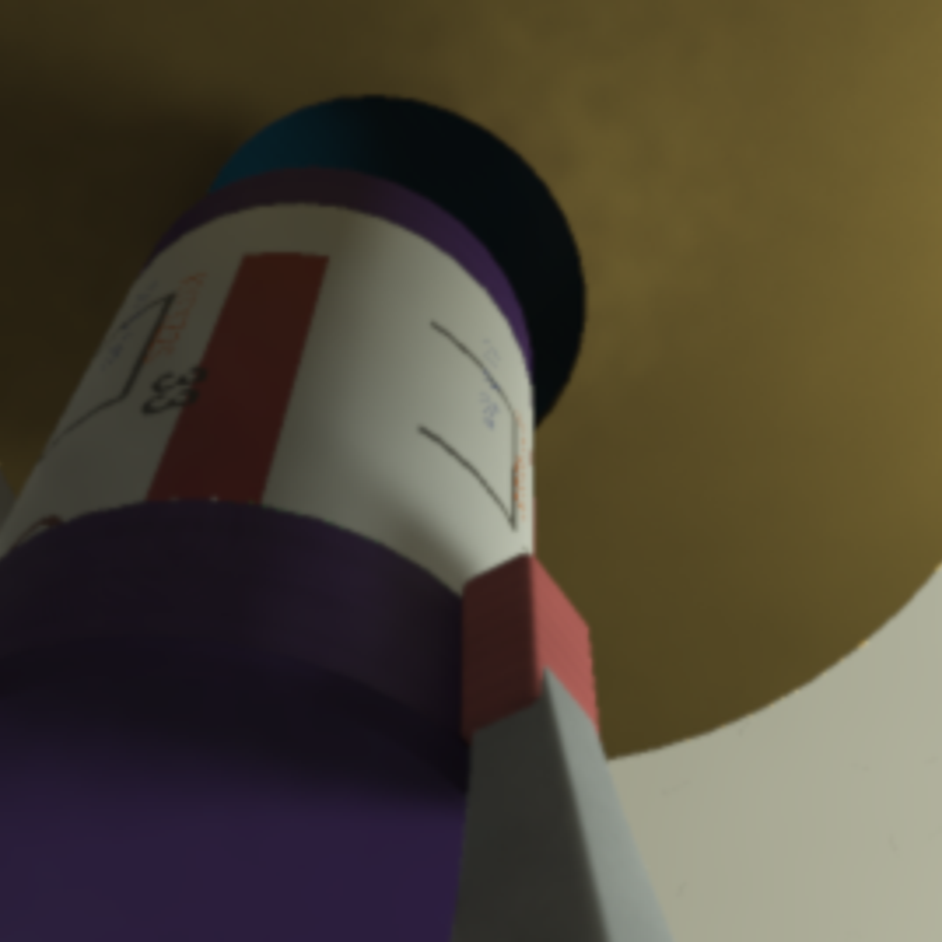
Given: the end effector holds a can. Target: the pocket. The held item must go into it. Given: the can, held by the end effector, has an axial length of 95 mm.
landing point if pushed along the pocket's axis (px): (341, 340)
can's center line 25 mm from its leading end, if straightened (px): (305, 453)
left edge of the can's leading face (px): (149, 307)
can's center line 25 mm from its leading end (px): (311, 460)
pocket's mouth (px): (386, 311)
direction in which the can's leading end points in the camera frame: [0.03, -0.69, 0.72]
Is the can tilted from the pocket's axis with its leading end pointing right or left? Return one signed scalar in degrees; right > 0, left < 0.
-2
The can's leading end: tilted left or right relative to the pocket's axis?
left
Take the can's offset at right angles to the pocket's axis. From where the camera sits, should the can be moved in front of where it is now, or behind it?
in front
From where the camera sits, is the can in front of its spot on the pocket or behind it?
behind
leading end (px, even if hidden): (333, 366)
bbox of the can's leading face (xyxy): [148, 177, 516, 518]
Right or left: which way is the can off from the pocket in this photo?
It's off to the left.
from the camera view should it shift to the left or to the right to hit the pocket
to the right
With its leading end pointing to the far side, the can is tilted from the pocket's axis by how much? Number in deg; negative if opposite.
-1
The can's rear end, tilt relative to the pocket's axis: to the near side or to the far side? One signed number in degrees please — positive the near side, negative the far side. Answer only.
-1
